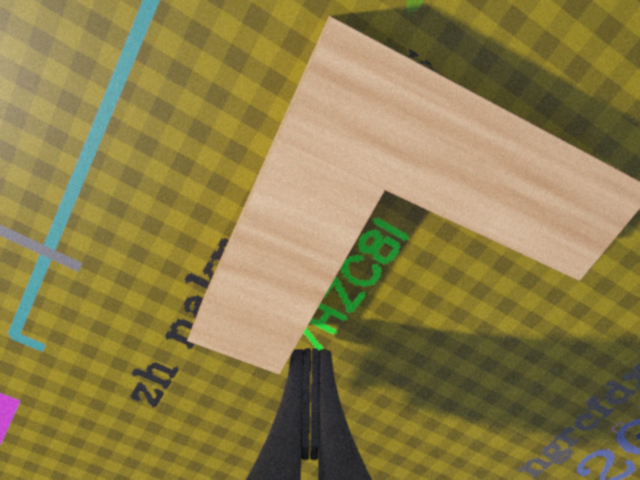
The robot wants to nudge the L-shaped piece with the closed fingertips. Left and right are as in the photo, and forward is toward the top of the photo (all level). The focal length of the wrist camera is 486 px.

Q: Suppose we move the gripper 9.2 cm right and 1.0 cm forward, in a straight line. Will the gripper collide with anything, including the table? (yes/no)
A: no

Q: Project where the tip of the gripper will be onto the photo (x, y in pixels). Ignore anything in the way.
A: (635, 325)

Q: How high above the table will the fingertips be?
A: 1.3 cm

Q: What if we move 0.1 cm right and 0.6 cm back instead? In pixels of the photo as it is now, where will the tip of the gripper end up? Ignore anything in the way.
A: (316, 370)
